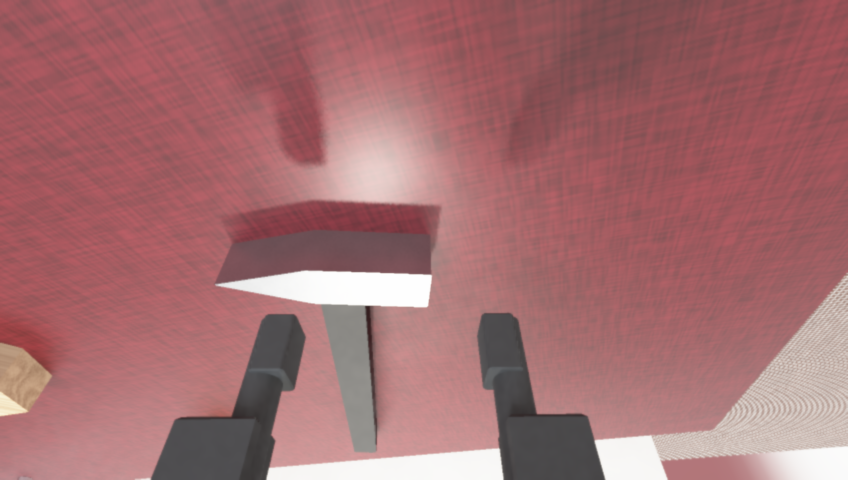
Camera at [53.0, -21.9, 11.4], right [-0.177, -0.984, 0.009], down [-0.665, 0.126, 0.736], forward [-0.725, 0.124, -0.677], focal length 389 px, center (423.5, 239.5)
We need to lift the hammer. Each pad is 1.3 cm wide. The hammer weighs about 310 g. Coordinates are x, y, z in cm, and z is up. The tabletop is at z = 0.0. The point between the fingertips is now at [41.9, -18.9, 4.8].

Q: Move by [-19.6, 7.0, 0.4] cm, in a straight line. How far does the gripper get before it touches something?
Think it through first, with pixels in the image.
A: Path of the gripper's tip: [390, 325] to [360, 478]
Height above the table: 4.8 cm to 5.2 cm
Nothing is in the way.
Answer: All the way

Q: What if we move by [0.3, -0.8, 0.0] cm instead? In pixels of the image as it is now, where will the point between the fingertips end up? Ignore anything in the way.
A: [412, 318]

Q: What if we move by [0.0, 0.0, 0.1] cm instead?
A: [390, 329]
